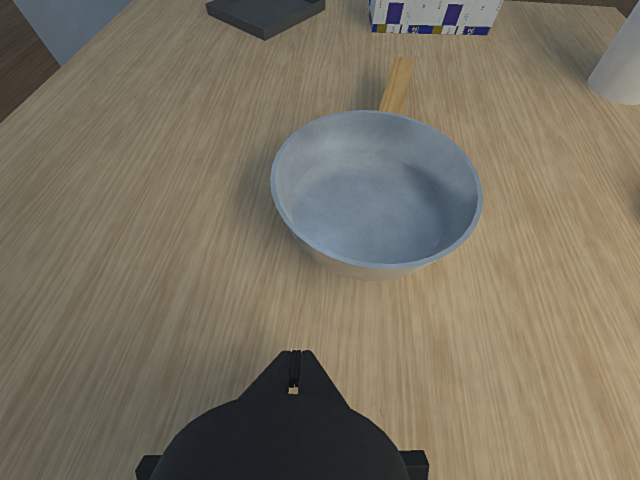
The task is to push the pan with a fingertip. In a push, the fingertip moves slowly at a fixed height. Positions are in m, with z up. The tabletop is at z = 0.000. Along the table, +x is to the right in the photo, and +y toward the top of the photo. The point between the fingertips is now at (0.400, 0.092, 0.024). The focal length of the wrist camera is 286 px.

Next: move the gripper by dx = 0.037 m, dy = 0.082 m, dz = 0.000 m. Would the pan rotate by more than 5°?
No

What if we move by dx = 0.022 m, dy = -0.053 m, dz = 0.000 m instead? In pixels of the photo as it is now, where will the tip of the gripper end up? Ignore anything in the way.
(339, 475)

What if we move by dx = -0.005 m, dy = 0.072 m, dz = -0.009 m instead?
(294, 249)
